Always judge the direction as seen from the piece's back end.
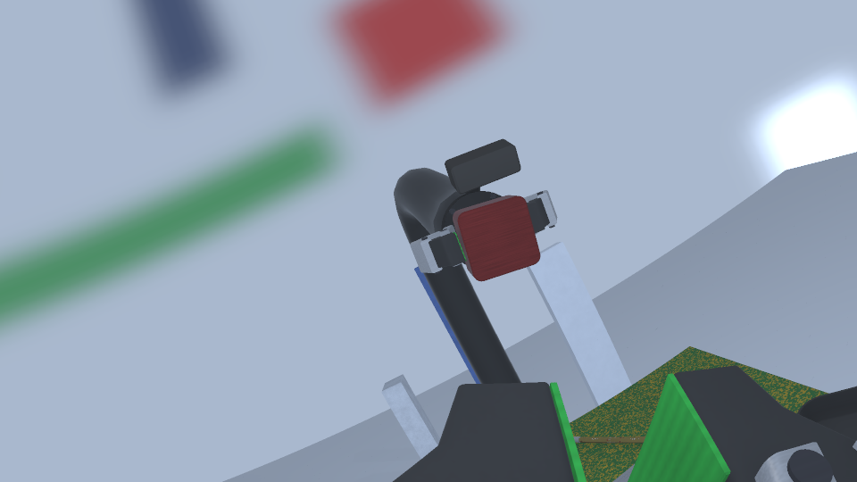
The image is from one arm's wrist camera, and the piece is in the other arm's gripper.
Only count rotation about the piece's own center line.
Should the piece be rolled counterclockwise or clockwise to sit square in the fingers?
clockwise
